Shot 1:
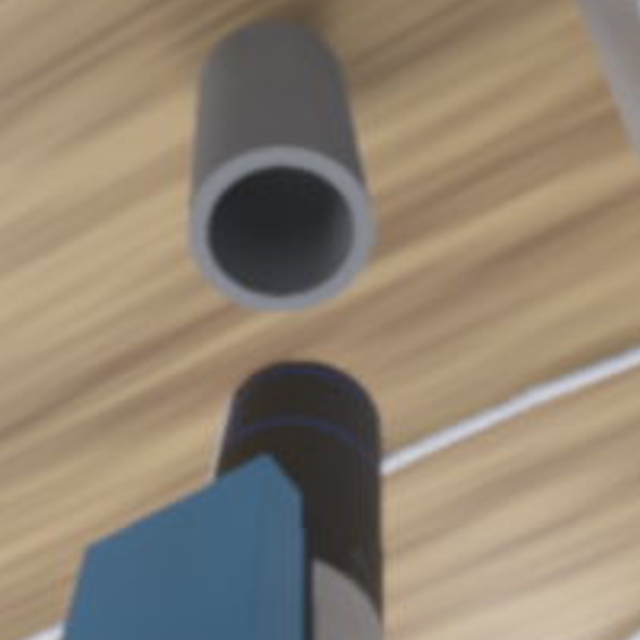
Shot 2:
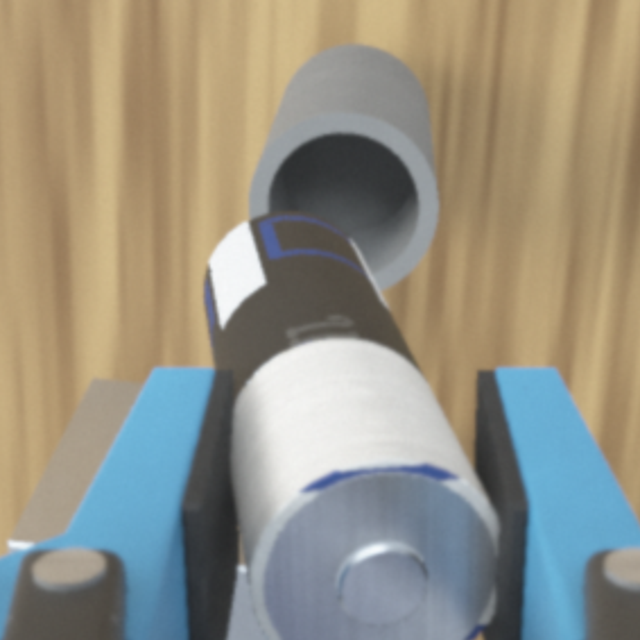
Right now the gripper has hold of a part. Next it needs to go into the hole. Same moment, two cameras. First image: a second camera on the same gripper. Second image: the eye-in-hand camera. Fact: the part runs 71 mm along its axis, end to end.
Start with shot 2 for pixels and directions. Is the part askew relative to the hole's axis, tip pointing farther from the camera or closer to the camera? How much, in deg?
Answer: farther, 2°
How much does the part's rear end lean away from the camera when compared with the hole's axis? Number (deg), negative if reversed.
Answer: -2
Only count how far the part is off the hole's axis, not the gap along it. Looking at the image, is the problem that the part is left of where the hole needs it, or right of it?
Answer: It's left of it.
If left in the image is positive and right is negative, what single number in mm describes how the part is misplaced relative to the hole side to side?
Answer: +6 mm
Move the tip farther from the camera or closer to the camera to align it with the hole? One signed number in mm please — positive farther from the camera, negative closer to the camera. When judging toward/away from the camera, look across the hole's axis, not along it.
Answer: 1
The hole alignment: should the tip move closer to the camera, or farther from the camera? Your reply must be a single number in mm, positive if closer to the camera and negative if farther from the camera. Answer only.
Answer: -1
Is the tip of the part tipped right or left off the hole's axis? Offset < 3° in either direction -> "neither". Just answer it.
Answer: left
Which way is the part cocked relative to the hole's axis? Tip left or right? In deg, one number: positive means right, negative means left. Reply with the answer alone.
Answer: -10
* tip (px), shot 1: [302, 430]
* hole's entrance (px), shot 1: [280, 233]
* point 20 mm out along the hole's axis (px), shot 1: [285, 297]
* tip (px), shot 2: [286, 290]
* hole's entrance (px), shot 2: [343, 207]
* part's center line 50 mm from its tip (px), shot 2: [344, 467]
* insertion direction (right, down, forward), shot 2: [0.03, -0.41, 0.91]
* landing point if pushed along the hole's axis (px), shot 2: [307, 195]
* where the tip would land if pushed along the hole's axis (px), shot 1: [289, 264]
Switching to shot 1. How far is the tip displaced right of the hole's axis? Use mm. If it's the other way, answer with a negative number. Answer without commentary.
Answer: 1
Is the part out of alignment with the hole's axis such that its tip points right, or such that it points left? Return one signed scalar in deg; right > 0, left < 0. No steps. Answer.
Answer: 5
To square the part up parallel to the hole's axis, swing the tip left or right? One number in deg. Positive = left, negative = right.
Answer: 5
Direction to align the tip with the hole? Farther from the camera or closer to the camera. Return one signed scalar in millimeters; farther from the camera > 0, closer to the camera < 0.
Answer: -6
